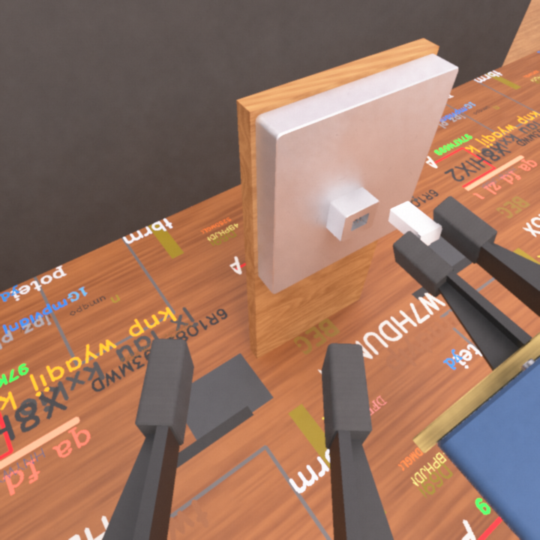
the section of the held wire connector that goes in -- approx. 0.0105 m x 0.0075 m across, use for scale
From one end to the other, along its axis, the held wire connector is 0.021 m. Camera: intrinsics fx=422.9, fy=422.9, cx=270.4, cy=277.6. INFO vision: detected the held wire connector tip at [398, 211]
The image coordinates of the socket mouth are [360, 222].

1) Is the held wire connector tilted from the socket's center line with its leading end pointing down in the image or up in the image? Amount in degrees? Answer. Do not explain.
0 deg
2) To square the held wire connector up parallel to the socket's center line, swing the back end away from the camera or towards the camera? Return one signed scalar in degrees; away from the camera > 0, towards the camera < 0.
+7
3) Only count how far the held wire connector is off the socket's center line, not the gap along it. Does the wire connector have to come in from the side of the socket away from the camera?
No
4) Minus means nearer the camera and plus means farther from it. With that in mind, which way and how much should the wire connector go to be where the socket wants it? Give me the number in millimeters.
+18.5 mm
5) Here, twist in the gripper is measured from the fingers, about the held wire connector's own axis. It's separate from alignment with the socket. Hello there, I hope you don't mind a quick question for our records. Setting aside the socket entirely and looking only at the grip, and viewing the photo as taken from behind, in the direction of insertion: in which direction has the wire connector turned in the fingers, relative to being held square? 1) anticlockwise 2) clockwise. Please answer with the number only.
2
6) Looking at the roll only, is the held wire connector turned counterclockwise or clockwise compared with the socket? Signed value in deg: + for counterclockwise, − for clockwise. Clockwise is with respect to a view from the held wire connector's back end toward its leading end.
+2
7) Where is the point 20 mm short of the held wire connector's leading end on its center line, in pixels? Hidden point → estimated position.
[428, 236]
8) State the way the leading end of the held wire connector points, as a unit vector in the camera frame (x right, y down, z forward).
[-0.48, -0.64, 0.60]
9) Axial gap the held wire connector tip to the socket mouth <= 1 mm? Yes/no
no
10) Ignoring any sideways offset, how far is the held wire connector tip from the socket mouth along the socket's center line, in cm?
2.02 cm
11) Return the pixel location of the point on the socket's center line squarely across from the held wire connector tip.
[386, 246]
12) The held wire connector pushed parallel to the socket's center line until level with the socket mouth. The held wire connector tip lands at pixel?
[368, 186]
